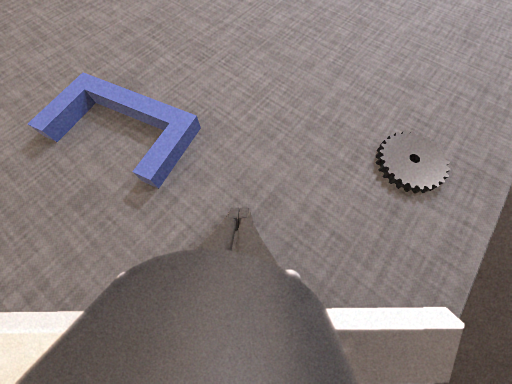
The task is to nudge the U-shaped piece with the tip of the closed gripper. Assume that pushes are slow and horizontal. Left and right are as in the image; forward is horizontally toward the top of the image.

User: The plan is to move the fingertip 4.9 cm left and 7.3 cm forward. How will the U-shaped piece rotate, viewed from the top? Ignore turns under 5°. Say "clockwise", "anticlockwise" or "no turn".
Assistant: anticlockwise

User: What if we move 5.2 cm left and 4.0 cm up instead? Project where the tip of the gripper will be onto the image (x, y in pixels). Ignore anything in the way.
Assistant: (127, 188)
